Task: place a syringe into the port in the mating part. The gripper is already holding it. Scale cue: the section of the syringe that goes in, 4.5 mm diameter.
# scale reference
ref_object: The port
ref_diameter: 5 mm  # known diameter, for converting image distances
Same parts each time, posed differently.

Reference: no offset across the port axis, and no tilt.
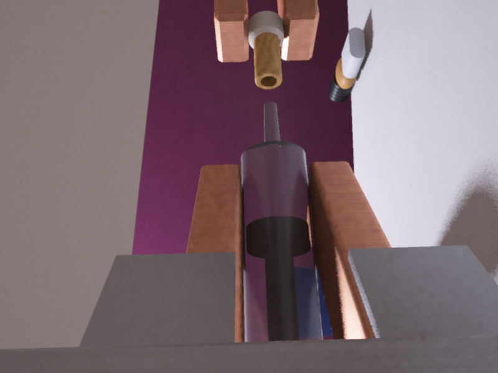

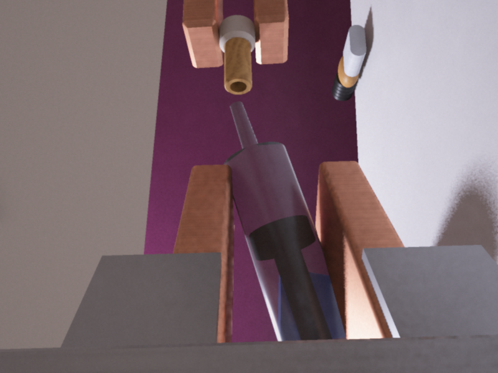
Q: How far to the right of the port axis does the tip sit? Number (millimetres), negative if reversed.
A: -0.7
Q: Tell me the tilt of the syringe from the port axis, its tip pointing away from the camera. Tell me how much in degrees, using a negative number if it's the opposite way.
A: -5
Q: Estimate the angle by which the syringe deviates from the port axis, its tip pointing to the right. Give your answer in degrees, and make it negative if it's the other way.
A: -16
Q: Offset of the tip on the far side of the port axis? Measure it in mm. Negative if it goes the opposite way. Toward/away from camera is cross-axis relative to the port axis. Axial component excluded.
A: -1.4
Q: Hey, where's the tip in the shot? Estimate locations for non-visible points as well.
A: [236, 105]
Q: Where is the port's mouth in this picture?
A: [238, 86]
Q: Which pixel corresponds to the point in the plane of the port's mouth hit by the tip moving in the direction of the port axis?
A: [235, 83]
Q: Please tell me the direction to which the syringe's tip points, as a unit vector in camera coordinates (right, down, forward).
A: [-0.30, -0.90, 0.33]

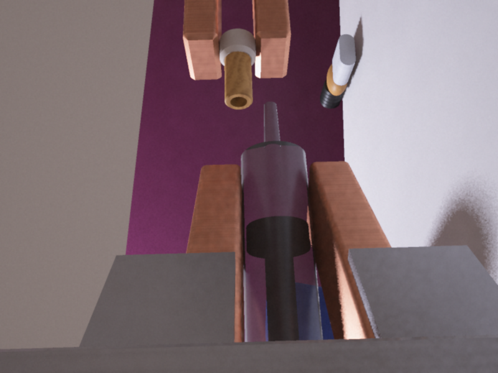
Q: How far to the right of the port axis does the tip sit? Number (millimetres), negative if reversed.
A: 9.0
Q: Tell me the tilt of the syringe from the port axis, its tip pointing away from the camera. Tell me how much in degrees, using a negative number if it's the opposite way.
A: 0
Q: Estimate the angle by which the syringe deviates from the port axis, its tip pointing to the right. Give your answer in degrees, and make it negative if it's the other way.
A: 0
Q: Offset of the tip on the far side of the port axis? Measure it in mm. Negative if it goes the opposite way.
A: 0.7
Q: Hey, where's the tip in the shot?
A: [270, 105]
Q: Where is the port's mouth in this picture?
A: [238, 102]
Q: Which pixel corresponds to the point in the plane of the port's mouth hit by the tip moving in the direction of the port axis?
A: [269, 102]
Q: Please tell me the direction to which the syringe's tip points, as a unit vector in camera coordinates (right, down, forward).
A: [-0.03, -0.90, 0.43]

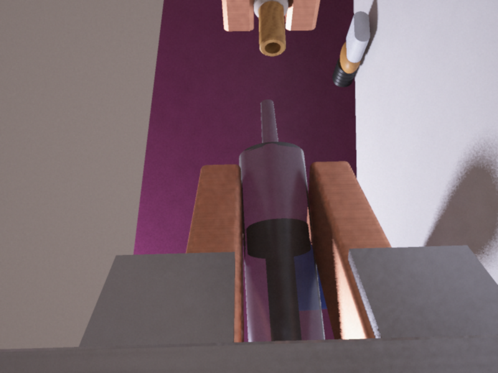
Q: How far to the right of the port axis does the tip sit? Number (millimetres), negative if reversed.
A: -2.3
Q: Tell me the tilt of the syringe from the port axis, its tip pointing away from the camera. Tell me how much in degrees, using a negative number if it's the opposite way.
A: -2
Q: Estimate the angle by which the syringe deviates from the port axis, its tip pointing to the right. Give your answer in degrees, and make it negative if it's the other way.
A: -2
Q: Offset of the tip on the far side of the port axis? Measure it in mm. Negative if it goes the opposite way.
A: -0.8
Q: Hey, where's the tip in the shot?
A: [266, 103]
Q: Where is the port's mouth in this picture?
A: [272, 48]
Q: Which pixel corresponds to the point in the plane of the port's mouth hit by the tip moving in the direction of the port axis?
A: [265, 46]
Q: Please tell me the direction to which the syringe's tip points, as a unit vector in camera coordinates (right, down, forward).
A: [-0.05, -0.92, 0.38]

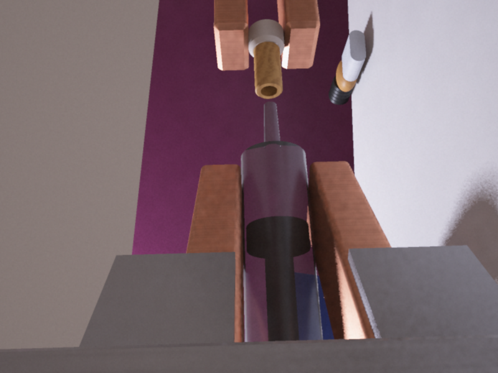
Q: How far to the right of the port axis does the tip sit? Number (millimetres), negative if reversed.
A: 0.1
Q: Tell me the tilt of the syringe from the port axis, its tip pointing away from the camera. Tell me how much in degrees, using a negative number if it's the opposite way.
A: 0
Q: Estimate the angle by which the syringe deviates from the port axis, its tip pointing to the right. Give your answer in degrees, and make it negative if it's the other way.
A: 0
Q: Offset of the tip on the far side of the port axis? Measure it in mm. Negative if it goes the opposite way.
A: 0.0
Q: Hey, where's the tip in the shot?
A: [270, 105]
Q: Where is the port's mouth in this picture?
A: [269, 91]
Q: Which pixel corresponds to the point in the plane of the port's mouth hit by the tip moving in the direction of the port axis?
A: [269, 91]
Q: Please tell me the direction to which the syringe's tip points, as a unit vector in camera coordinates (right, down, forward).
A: [-0.03, -0.90, 0.43]

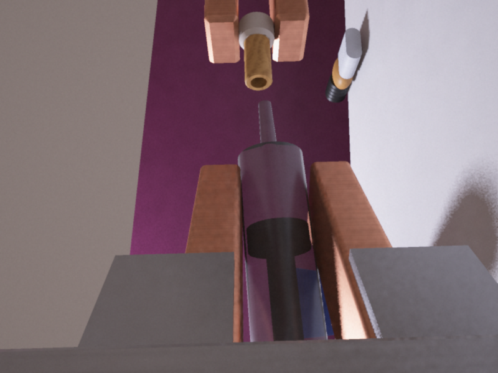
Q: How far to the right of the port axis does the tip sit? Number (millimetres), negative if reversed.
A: 1.4
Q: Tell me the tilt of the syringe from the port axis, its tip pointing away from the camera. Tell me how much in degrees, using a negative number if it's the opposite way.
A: -2
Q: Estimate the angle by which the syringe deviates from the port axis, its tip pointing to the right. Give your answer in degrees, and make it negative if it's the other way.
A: -2
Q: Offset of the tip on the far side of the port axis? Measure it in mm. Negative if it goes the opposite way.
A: -0.9
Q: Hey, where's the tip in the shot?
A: [264, 103]
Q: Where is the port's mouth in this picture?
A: [258, 82]
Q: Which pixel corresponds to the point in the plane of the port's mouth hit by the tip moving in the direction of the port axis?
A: [263, 80]
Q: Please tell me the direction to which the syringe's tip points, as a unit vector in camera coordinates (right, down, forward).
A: [-0.07, -0.91, 0.40]

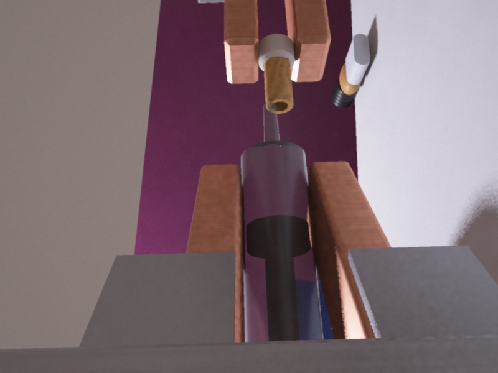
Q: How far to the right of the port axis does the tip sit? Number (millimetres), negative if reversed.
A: -2.9
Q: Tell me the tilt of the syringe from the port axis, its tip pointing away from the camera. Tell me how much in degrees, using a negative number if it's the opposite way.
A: 1
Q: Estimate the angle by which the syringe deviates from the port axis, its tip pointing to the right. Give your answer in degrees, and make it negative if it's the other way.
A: 0
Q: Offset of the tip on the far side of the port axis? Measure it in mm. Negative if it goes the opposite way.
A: -1.8
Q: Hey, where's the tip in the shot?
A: [269, 105]
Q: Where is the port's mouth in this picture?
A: [279, 106]
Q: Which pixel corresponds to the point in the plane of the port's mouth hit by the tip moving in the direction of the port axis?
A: [269, 103]
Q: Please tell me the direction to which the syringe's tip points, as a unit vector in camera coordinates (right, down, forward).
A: [-0.03, -0.90, 0.44]

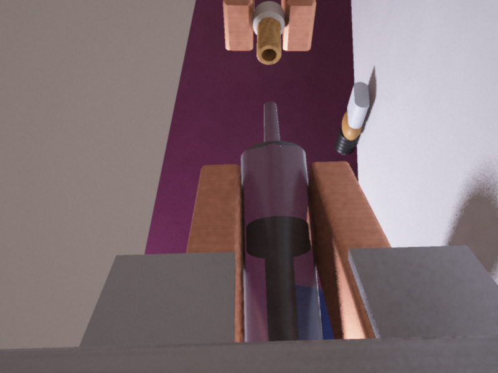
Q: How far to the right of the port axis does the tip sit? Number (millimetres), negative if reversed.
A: 0.2
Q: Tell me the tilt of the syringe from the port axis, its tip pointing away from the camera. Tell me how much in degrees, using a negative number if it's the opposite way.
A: -11
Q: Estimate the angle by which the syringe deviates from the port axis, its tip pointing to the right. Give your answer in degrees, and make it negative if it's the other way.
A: -2
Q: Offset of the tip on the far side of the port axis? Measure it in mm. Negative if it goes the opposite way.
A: -1.9
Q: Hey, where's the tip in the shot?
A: [270, 105]
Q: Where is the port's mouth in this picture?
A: [269, 55]
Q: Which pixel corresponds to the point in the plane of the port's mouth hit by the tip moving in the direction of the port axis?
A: [269, 50]
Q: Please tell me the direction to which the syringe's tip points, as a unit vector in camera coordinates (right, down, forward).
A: [-0.03, -0.90, 0.43]
